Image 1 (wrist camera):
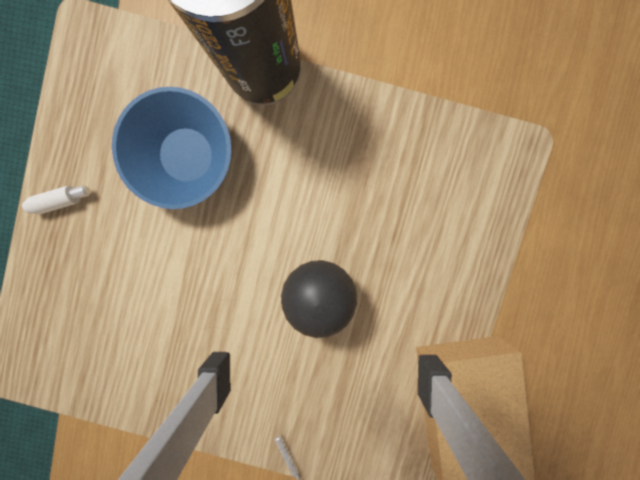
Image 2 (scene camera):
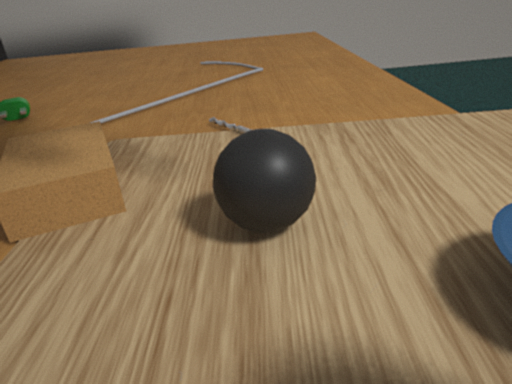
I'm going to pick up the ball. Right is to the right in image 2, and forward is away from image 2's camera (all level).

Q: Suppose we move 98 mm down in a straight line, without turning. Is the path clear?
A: Yes.
